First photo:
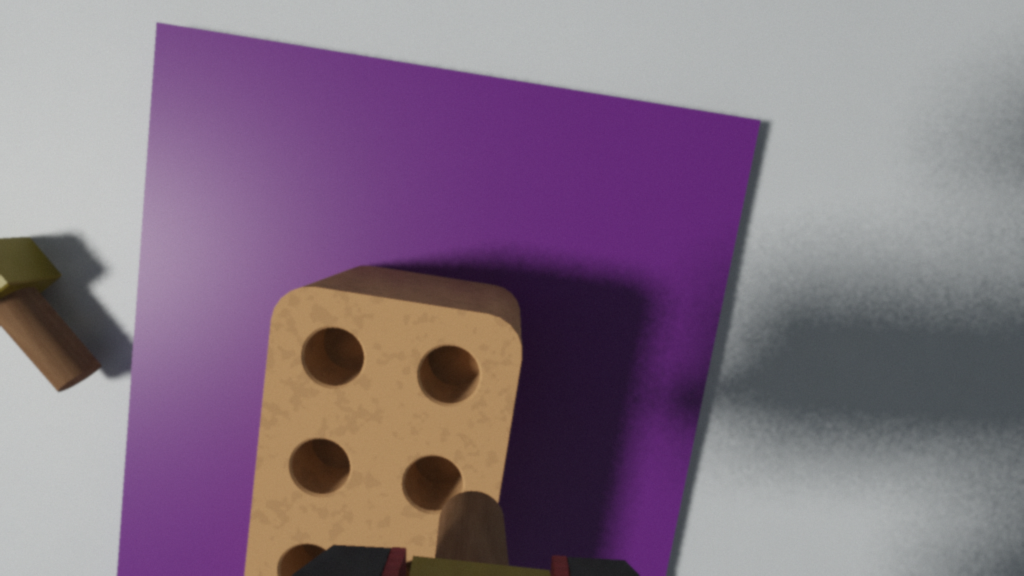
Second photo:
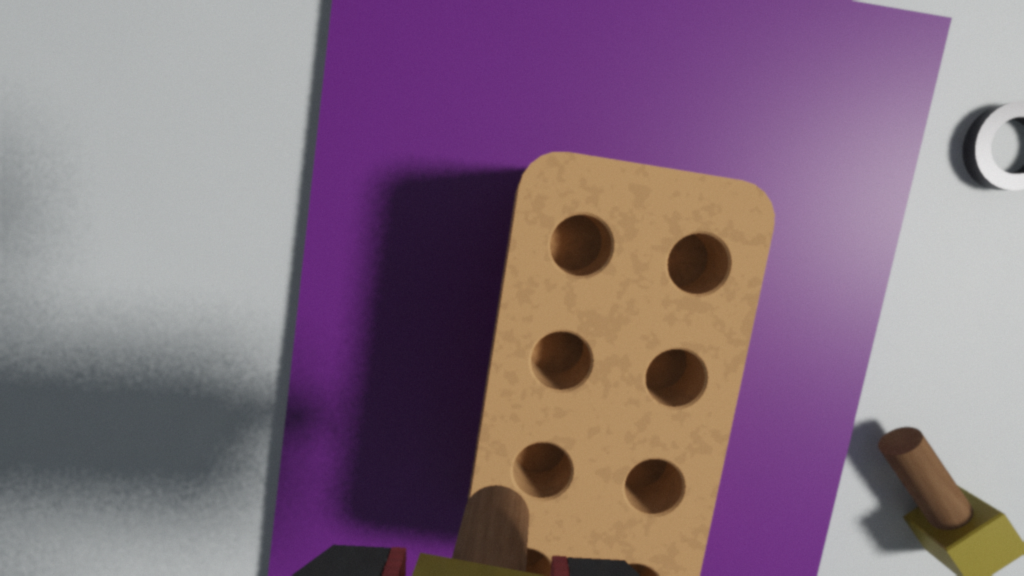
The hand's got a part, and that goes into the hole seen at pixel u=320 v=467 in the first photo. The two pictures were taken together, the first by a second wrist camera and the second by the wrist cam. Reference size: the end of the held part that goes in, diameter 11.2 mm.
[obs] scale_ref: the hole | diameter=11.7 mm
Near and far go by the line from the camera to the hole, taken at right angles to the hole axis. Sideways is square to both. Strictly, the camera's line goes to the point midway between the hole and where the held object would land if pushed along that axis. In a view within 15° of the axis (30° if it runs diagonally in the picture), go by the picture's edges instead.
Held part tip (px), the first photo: (471,521)
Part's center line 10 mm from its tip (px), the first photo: (471,554)
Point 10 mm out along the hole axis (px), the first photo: (302,491)
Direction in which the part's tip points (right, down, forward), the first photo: [-0.07, -0.11, 0.99]
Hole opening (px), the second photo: (654,487)
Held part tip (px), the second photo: (497,515)
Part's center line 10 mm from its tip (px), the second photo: (491,549)
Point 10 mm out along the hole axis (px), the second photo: (667,513)
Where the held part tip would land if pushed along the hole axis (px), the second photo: (498,475)
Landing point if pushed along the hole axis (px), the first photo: (477,480)

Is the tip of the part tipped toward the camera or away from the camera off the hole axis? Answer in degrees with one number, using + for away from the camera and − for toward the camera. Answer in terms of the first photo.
3

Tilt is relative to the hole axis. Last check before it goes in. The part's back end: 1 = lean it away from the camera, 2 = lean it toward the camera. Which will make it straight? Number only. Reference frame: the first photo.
1

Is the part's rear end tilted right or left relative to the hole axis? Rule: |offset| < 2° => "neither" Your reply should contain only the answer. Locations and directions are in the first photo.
Right

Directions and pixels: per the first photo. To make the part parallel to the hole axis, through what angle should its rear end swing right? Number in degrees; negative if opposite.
-3

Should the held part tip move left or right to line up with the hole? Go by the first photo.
Left

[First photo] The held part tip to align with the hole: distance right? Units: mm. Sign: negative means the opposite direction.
-29.5

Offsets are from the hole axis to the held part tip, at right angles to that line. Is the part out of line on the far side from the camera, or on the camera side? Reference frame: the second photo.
On the camera side, 10.4 mm.
